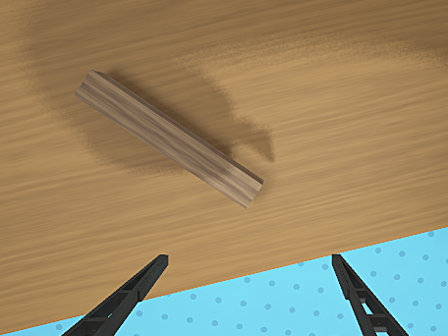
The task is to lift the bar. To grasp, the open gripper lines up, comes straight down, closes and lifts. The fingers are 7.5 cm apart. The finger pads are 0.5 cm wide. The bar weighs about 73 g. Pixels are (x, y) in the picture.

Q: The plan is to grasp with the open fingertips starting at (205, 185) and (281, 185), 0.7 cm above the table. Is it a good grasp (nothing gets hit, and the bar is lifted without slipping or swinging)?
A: No.
